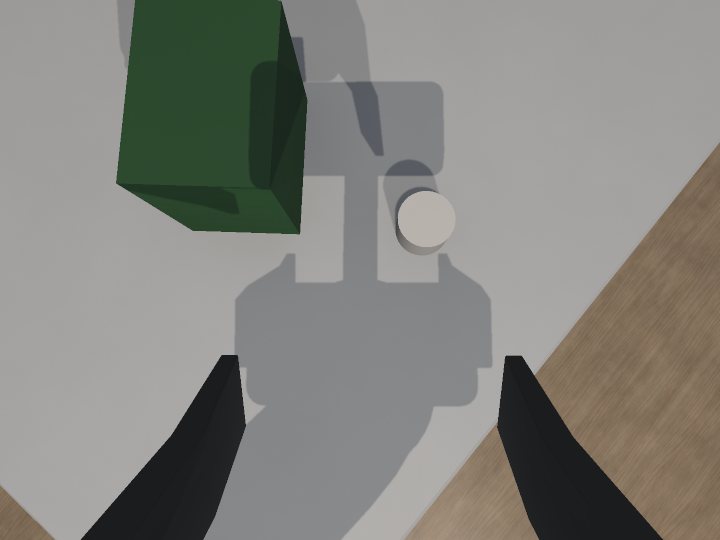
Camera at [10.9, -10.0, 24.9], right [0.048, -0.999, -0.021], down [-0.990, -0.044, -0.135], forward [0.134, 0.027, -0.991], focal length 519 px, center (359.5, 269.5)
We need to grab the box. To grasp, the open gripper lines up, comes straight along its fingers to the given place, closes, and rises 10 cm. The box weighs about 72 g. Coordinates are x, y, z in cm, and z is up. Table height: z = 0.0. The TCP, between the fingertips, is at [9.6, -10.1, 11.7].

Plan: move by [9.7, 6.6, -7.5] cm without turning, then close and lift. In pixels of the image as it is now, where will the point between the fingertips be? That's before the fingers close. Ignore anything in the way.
[223, 129]

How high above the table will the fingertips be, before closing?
4.3 cm

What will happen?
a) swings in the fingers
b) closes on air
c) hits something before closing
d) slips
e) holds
e
